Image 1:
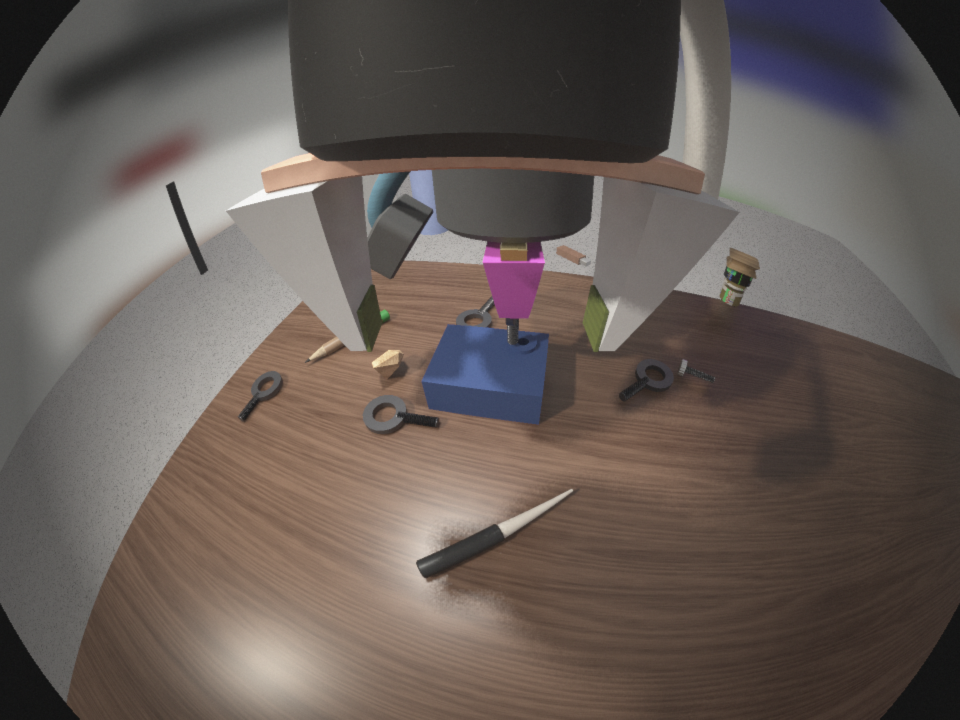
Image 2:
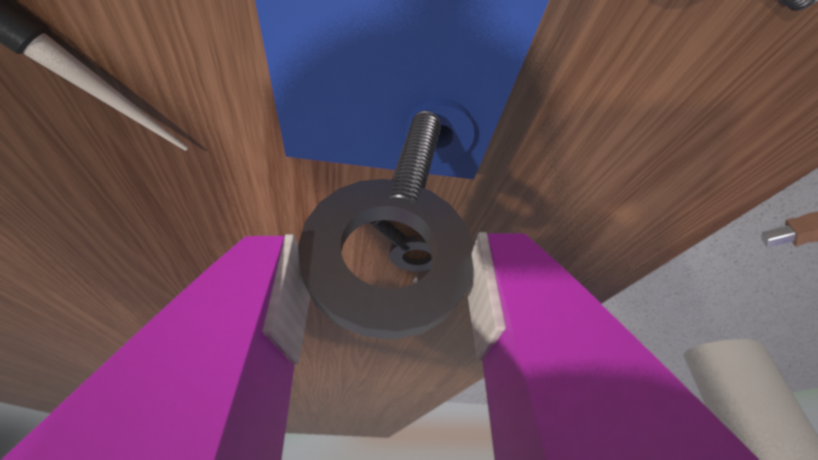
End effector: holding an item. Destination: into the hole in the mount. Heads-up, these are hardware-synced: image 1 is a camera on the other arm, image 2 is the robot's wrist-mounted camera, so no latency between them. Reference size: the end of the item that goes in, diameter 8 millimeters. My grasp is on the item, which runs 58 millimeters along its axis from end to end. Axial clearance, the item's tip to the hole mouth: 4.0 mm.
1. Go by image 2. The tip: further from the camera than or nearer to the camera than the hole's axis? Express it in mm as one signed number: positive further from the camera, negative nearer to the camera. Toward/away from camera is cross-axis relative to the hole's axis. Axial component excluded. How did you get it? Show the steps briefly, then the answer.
Image 2: tip at (426, 123), hole at (439, 136)
Image 1: tip at (512, 340), hole at (523, 341)
Let g be the gap along the axis, d the offset away from image 2's camera, and s the offset to the right in image 2
s ≈ -3.4 mm
In image 2 it looks -3.8 mm out along the axis: 0.62 g + 0.79 d + 0.02 s = -3.8
In image 1 it looks -7.4 mm across the axis (right is positive): 0.99 d - 0.13 s = -7.4
Solving: g = 4.1 mm, d = -7.9 mm
Answer: -7.9

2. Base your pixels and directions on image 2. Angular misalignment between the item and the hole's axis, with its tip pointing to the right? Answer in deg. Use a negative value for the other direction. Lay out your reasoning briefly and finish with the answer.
Tip at (426, 123)
50 mm back along its center line: (376, 289)
If it were straight, that would be at (429, 294)
The difference has a component of 52.0 px to the left
At about 5.54 px/mm, that's 52.0 / 5.54 = 9.4 mm
Its back end leans asin(9.4 / 50) = 11° that way, so its tip points to the right
Answer: +11
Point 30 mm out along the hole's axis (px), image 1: (524, 307)
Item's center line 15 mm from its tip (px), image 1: (513, 326)
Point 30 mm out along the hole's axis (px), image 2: (443, 216)
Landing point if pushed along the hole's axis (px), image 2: (426, 114)
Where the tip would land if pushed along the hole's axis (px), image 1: (512, 345)

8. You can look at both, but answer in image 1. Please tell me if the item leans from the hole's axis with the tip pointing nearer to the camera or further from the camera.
Further

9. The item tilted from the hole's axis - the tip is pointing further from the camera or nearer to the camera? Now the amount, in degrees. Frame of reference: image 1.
11 degrees further
